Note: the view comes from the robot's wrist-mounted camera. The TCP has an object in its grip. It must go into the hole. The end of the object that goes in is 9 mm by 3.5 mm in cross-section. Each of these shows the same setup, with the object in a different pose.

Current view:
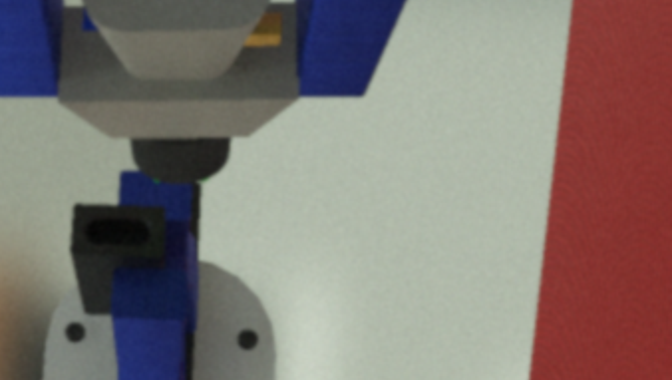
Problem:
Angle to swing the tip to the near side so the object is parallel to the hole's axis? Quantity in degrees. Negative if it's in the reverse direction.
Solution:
3

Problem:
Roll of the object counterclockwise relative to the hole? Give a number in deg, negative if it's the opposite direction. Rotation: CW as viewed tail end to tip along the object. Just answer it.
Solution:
2

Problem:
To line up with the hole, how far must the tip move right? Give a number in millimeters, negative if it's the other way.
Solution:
-9
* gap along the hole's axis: 11 mm

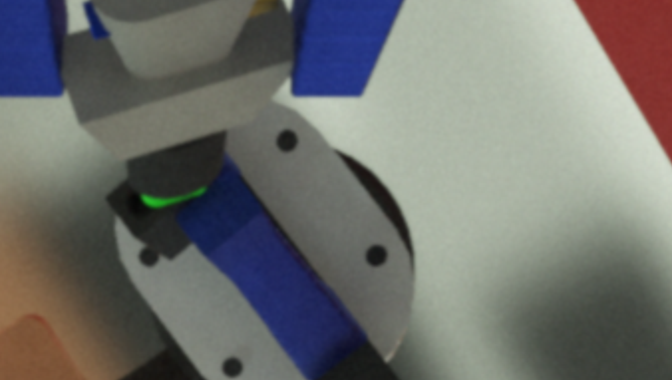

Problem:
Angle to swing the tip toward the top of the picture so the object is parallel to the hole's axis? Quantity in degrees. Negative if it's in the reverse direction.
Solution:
20

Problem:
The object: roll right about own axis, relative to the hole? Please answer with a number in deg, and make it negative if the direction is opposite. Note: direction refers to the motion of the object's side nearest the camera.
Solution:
-17

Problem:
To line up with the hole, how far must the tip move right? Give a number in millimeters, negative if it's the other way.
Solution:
-6
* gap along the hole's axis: 12 mm

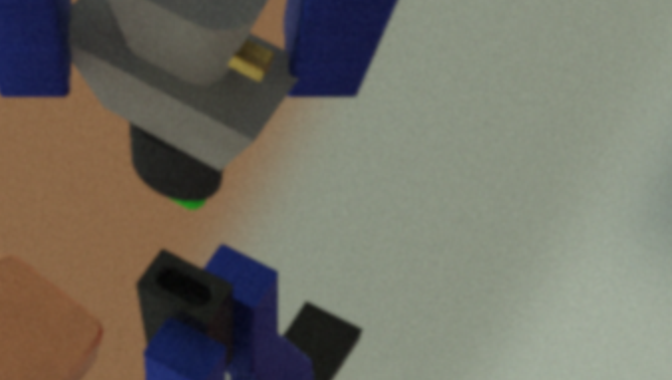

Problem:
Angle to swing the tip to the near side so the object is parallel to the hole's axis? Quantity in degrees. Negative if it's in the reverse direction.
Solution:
6

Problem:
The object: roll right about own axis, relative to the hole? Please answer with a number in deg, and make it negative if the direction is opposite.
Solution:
0

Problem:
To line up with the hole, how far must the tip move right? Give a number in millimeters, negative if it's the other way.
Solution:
0
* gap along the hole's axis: 23 mm

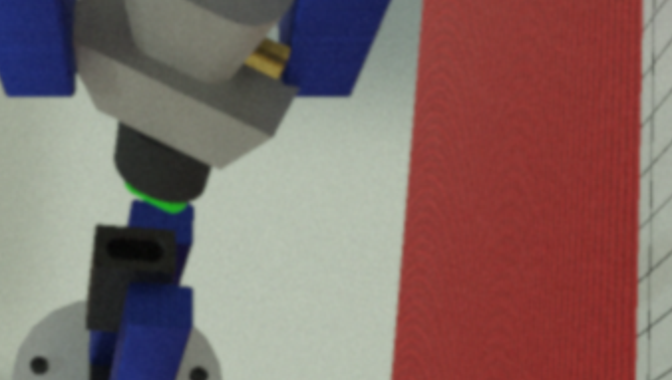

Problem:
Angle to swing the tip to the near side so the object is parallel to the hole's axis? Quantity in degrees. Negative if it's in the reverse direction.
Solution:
0

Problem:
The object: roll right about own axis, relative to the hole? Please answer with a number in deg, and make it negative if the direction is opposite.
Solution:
-25
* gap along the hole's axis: 29 mm
